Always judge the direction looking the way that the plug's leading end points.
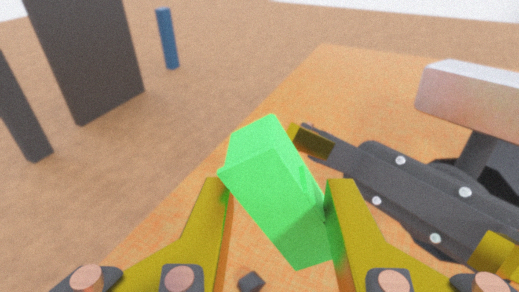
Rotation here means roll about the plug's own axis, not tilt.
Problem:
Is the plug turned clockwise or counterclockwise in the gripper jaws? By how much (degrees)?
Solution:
counterclockwise, 30 degrees
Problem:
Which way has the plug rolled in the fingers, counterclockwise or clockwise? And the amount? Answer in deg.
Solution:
counterclockwise, 30 degrees
